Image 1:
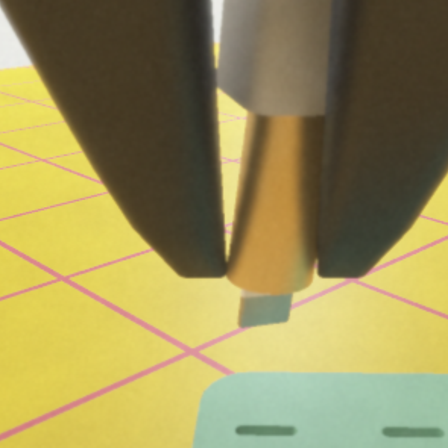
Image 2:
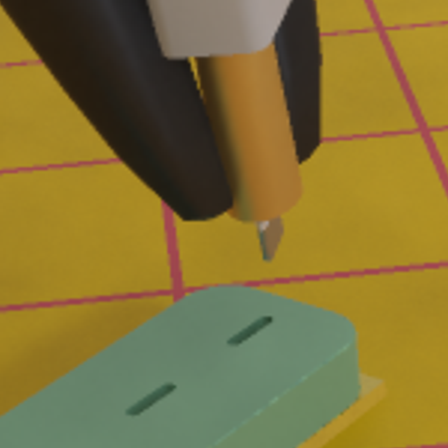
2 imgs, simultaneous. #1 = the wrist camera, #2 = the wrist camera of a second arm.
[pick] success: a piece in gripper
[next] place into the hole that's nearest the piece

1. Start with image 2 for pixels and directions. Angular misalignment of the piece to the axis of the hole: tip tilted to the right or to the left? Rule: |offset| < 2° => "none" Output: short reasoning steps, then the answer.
Tip at (274,245)
30 mm back along its center line: (235,59)
If it were straight, that would be at (252,48)
The difference has a component of 17.8 px to the left
At about 7.38 px/mm, that's 17.8 / 7.38 = 2.4 mm
Its tail end leans asin(2.4 / 30) = 5° that way, so its tip points to the right
So: right

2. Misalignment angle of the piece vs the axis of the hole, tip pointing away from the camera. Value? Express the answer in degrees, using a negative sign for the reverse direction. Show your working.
If it were straight, the piece would be seen about 63° from end-on
It's seen about 58° from end-on
Its tail end leans 63 - 58 = 5° nearer to the camera, so its tip points further from the camera
So: 5

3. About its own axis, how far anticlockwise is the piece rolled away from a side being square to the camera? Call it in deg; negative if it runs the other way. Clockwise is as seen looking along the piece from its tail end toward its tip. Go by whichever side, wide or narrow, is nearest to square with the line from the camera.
-19

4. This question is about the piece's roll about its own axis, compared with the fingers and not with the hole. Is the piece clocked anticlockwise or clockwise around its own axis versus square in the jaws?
anticlockwise

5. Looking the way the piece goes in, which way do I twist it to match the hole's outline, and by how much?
Clockwise, 25°

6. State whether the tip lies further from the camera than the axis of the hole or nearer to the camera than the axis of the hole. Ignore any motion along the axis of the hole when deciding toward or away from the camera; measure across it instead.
nearer

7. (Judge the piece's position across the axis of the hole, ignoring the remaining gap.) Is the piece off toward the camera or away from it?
toward
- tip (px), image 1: (263,323)
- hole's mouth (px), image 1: (266,430)
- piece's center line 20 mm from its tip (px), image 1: (280,204)
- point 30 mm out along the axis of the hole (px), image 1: (265,259)
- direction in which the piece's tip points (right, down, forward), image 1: [-0.12, 0.89, 0.45]
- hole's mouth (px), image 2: (250,330)
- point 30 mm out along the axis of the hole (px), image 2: (228,149)
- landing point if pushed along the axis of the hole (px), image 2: (284,339)
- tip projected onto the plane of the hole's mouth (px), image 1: (263,405)

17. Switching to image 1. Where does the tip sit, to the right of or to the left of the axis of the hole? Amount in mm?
0.4 mm left
